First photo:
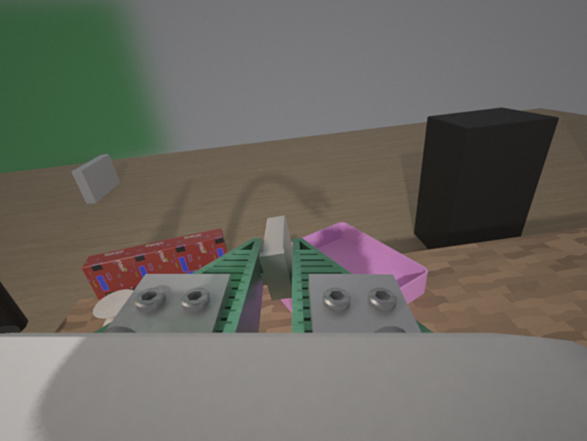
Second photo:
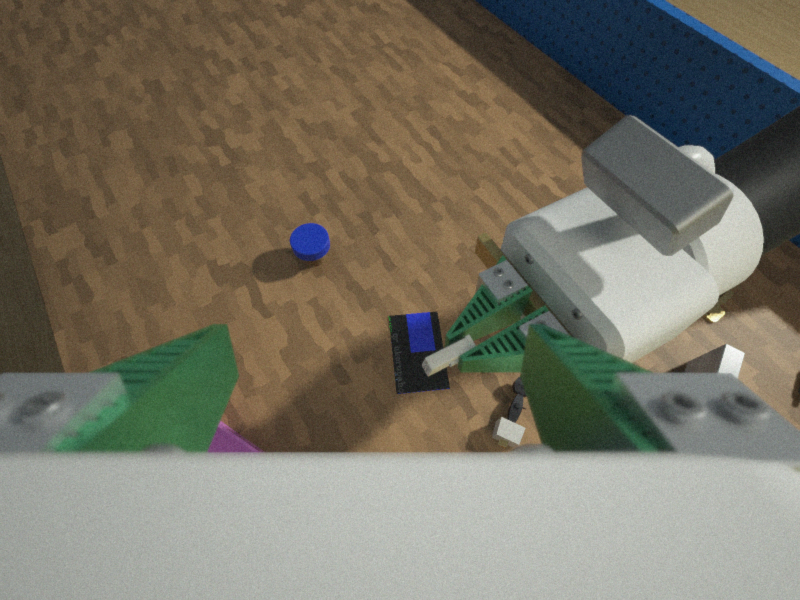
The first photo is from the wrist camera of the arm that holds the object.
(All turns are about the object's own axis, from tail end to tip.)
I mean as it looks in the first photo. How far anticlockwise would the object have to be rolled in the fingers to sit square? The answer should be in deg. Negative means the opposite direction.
-10
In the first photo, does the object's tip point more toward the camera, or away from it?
Away
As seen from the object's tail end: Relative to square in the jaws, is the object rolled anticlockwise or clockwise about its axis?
Anticlockwise
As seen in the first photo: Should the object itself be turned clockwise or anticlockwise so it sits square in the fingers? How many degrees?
10° clockwise
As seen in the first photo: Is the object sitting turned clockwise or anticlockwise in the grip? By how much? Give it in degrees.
10° anticlockwise
